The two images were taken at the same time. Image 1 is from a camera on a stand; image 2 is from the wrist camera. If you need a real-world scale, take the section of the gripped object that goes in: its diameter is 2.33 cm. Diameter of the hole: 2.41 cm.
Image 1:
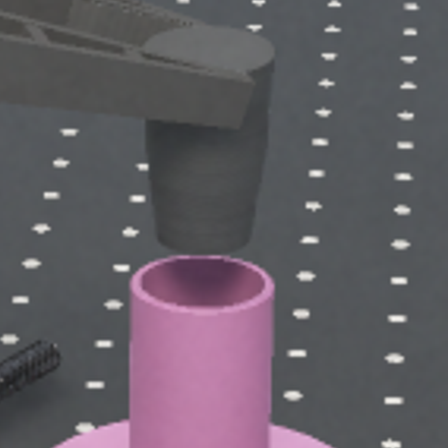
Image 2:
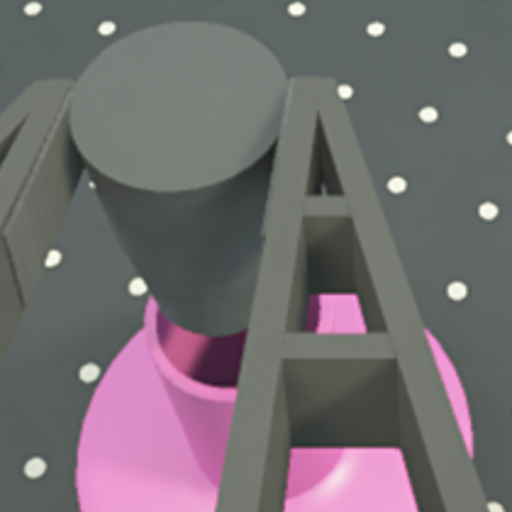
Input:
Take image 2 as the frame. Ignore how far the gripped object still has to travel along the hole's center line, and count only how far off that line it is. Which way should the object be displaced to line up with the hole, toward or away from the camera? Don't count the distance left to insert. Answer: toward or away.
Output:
toward
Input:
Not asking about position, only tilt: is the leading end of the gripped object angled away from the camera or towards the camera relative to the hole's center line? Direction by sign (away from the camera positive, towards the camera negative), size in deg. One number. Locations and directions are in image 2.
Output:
1
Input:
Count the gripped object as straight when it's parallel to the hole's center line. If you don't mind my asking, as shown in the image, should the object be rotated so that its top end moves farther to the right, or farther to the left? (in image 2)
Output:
Its top end should move 2° farther to the left.
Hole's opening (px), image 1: [202, 282]
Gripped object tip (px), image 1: [203, 235]
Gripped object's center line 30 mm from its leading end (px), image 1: [207, 91]
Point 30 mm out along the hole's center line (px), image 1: [205, 137]
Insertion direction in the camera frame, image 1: [0.03, 0.92, 0.38]
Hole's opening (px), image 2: [238, 313]
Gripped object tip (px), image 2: [219, 277]
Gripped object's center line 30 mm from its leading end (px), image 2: [190, 147]
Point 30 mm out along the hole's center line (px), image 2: [205, 194]
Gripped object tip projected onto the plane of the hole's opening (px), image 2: [228, 310]
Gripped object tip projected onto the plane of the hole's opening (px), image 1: [202, 279]
